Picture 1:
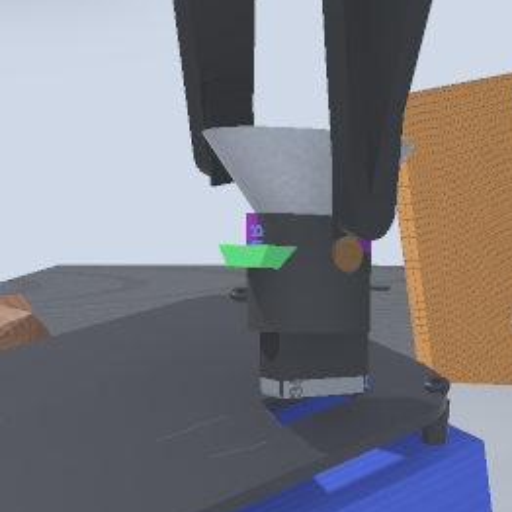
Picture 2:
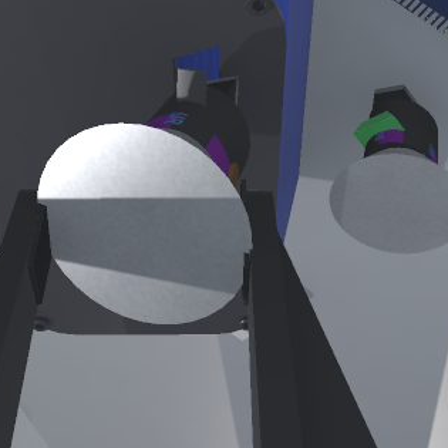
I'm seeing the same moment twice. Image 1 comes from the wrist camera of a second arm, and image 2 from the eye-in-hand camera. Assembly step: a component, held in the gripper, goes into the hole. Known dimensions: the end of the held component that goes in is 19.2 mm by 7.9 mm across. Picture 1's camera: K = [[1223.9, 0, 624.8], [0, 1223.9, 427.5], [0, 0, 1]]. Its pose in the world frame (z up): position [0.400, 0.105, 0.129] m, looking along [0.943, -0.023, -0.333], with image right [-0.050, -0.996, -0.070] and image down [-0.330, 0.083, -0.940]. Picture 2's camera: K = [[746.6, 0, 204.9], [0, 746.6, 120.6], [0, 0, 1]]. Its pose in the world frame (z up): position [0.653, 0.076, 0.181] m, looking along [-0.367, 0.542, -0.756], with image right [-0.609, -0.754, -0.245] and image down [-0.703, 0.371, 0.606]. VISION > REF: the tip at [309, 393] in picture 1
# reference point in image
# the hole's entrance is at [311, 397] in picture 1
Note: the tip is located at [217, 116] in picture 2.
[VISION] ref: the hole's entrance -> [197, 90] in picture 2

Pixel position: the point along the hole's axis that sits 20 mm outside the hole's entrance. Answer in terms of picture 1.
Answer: [312, 290]
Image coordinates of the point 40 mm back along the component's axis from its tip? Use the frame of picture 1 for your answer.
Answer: [310, 151]
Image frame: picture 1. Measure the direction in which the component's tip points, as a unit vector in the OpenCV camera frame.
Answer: [-0.03, 0.99, 0.12]
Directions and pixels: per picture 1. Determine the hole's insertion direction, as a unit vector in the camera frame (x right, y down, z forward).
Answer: [-0.13, 0.88, 0.46]
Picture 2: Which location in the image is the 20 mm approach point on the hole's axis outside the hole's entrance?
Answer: [196, 157]
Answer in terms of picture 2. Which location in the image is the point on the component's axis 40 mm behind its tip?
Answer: [145, 222]
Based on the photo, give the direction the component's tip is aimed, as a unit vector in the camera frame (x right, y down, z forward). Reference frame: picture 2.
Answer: [0.28, -0.40, 0.87]
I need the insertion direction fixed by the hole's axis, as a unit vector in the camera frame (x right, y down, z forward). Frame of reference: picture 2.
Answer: [0.01, -0.62, 0.78]
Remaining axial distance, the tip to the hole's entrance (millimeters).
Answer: 3.5 mm
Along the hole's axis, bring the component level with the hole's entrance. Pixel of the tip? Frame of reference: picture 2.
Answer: [217, 105]
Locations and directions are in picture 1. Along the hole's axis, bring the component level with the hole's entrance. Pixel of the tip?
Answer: [309, 412]
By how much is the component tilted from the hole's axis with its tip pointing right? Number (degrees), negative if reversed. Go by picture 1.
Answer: 0
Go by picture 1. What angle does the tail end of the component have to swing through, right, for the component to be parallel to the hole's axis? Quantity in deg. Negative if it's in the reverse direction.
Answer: 0
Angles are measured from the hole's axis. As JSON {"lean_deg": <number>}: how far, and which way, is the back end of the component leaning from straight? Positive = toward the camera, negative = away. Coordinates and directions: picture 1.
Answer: {"lean_deg": -21}
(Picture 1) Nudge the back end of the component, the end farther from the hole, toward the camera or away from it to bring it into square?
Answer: Toward the camera
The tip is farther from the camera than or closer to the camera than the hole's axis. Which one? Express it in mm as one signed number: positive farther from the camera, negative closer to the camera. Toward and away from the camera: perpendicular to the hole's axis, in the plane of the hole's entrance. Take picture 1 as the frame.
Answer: -5.5
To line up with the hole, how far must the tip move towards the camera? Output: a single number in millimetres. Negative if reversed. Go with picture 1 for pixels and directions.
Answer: -5.5
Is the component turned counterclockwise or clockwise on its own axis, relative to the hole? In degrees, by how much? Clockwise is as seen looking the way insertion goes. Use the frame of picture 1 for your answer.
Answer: clockwise, 1°
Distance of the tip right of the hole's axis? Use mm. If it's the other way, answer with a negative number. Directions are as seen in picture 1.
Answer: -0.3
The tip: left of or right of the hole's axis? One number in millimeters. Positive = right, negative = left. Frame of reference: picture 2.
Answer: +3.9
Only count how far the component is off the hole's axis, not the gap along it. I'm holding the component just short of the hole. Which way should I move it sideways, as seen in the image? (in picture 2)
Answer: Left.
